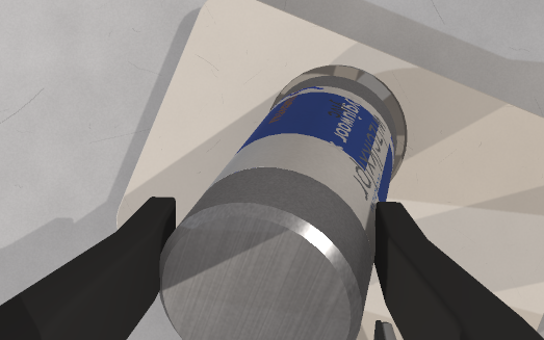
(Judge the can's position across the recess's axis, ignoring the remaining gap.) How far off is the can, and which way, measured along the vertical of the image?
0.6 mm toward the top
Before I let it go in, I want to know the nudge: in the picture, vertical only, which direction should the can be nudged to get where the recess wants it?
Down
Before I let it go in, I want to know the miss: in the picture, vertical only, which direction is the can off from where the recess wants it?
Up
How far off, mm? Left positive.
1.6 mm
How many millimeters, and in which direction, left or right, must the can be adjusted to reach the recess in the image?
1.6 mm, right
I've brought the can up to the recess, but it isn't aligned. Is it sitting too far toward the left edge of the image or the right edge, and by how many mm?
The left edge, 1.6 mm
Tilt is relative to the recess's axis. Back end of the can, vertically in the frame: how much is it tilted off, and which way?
18°, down
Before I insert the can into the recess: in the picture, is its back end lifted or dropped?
Dropped
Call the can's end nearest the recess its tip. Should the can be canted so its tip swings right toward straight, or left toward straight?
Left
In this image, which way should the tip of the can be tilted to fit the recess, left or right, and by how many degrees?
Left, 13 degrees
